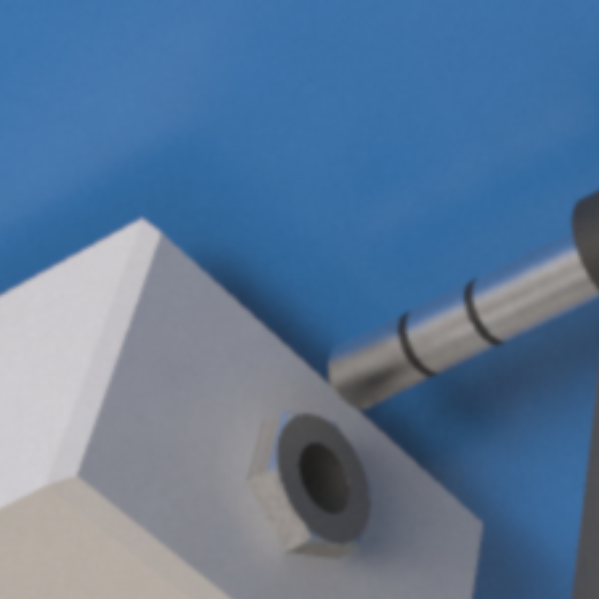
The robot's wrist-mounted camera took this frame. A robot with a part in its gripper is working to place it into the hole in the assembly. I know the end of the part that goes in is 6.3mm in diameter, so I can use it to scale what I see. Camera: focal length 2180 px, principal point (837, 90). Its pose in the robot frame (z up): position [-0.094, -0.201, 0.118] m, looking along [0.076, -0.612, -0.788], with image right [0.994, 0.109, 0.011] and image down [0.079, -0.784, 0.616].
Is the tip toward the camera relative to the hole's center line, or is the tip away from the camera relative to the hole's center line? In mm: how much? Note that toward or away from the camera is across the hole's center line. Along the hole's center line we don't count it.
away, 9.0 mm
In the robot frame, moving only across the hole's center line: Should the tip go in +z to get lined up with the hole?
yes
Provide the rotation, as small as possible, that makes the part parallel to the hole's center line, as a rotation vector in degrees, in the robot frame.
[0, 0, 0]
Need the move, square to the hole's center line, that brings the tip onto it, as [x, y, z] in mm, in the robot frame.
[0.3, -0.4, 11.5]
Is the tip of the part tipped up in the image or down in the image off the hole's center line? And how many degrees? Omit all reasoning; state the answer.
0°
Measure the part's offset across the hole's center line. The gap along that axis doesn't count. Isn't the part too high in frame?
Yes
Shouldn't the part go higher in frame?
No
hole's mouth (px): (324, 478)
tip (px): (344, 380)
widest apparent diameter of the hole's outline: 76 px
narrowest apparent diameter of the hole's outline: 45 px
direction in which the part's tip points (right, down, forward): [-0.85, 0.42, 0.33]
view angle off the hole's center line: 55°
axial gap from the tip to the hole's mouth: 0.2 mm
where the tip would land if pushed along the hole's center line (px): (342, 381)
